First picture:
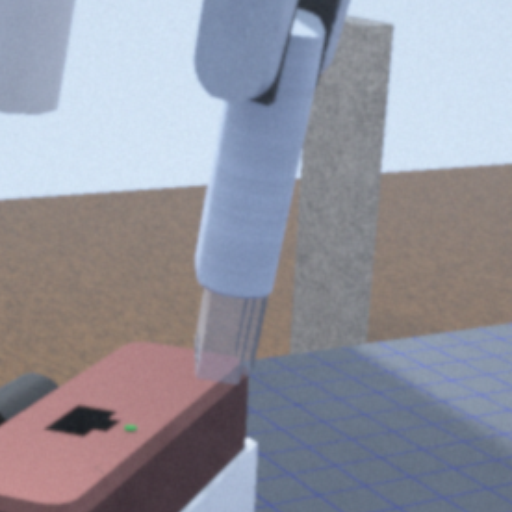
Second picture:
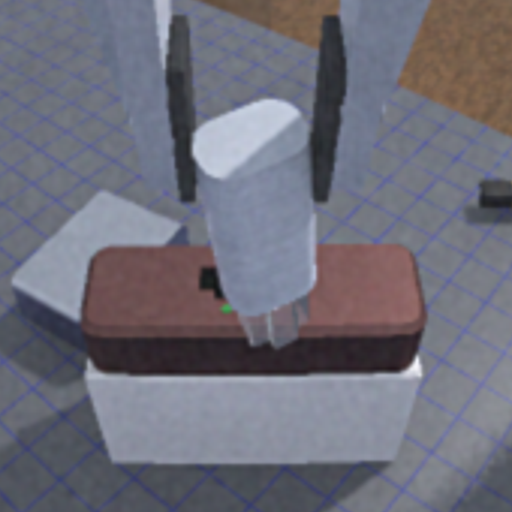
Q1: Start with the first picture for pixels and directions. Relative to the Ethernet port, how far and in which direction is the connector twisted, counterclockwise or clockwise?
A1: It's twisted 24.6° counterclockwise.
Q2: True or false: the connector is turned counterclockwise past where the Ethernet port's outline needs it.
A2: True
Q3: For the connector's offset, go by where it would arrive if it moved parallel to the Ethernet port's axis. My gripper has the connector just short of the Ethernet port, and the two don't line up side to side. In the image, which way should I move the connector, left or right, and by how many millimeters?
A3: Left, 21.0 mm
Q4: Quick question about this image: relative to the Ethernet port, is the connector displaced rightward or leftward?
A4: It's displaced rightward.
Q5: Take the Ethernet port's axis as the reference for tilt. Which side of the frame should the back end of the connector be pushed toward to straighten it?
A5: Left
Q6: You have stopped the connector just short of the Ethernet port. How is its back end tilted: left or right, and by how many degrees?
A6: Right, 7.5°
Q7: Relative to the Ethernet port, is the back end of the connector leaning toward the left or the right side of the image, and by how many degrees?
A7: Toward the right side, 7.5 degrees
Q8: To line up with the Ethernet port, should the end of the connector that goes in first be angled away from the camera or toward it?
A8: toward
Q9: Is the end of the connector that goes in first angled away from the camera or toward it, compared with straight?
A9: away
